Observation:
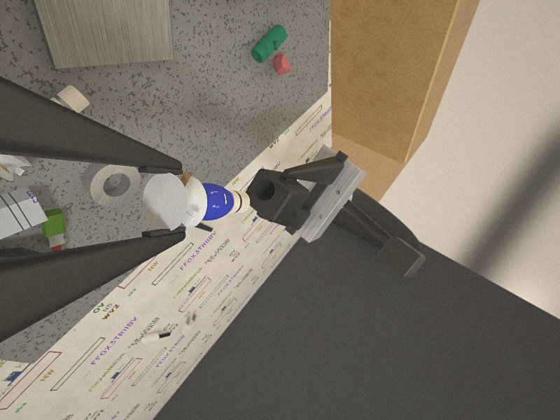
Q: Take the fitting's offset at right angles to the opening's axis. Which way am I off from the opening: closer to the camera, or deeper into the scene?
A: Deeper into the scene.
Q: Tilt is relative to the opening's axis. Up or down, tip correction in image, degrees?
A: Up 1.5°
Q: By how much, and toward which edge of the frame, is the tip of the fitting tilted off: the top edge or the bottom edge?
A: 1.5° toward the bottom edge
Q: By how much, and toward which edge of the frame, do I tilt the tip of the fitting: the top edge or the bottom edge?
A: 1.5° toward the top edge
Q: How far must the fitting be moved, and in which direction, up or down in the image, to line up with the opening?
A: 8.4 mm up
